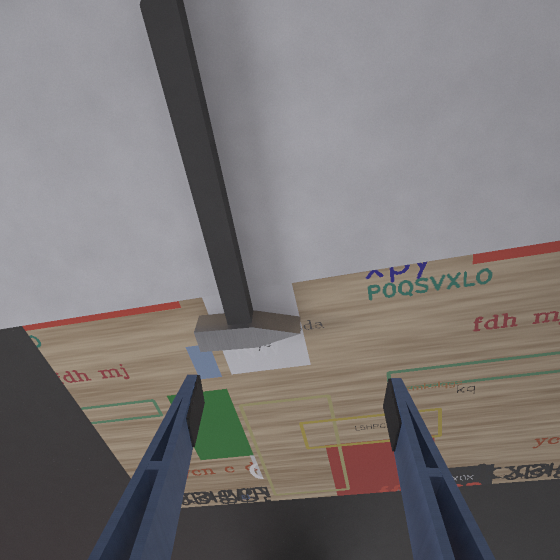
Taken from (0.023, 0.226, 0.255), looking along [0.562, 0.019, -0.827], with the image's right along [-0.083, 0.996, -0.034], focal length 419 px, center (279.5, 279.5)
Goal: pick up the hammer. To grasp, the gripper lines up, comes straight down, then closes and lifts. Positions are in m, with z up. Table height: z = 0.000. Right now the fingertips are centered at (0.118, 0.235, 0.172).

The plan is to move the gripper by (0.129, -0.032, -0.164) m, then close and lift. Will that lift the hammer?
No

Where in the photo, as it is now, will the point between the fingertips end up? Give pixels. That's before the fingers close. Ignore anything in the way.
(237, 335)

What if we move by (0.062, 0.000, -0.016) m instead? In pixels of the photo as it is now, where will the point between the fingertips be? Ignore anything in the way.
(278, 463)

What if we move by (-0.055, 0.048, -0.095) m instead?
(425, 127)

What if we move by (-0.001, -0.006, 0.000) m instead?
(274, 385)

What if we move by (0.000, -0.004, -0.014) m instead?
(279, 356)
